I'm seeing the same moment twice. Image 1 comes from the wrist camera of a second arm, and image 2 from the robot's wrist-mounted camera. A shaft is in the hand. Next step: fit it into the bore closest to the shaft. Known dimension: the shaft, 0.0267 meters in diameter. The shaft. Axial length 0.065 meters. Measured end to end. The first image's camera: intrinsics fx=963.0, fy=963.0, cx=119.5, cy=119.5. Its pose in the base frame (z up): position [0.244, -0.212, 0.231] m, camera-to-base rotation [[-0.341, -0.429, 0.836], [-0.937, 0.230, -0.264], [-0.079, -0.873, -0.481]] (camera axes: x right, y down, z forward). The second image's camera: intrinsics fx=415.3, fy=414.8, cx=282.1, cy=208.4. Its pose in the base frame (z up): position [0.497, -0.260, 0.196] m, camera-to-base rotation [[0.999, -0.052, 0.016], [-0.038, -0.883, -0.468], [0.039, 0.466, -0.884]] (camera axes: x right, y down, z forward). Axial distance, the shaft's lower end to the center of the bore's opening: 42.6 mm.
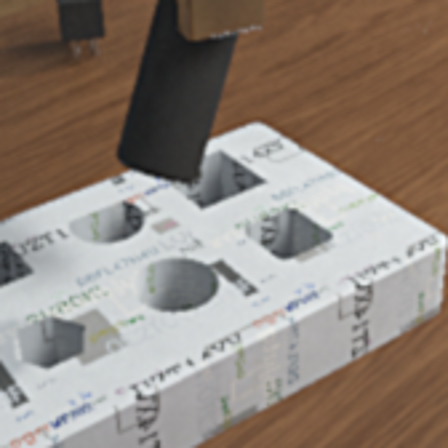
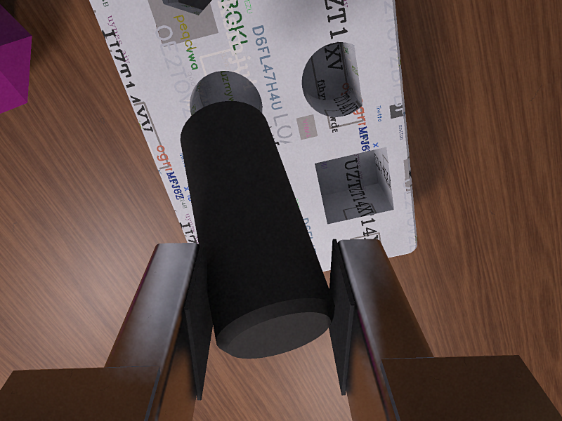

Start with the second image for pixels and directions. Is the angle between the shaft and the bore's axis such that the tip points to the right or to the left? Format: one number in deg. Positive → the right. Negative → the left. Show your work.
Tip at (224, 132)
50 mm back along its center line: (263, 276)
If it were straight, that would be at (202, 210)
The difference has a component of 53.6 px to the right
At about 4.68 px/mm, that's 53.6 / 4.68 = 11.5 mm
Its back end leans asin(11.5 / 50) = 13° that way, so its tip points to the left
Answer: -13
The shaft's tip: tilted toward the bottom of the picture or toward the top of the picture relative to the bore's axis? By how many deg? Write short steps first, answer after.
Tip at (224, 132)
50 mm back along its center line: (263, 276)
If it were straight, that would be at (202, 210)
The difference has a component of 82.0 px toward the bottom of the picture
At about 3.93 px/mm, that's 82.0 / 3.93 = 20.9 mm
Its back end leans asin(20.9 / 50) = 25° that way, so its tip points toward the top of the picture
Answer: up, 25 deg
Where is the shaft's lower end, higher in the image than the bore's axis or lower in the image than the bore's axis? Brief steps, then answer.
Tip at (224, 132), bore at (226, 108)
Gap along the axis ≈ 42.6 mm
Pushed straight in, it lands at (233, 99)
Its miss has a component of 8.4 px toward the top of the picture
Scale that way ≈ 2.54 px/mm
Offset = 8.4 / 2.54 = 3.3 mm
Answer: higher
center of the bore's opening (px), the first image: (175, 283)
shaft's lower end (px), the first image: (155, 171)
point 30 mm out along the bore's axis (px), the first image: (171, 208)
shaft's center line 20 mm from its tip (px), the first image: (172, 109)
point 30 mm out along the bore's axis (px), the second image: (219, 131)
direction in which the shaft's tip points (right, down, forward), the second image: [-0.26, -0.77, 0.58]
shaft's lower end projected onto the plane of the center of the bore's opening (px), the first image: (163, 280)
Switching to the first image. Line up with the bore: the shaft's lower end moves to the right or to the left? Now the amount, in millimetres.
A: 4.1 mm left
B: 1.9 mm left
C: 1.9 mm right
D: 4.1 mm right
D
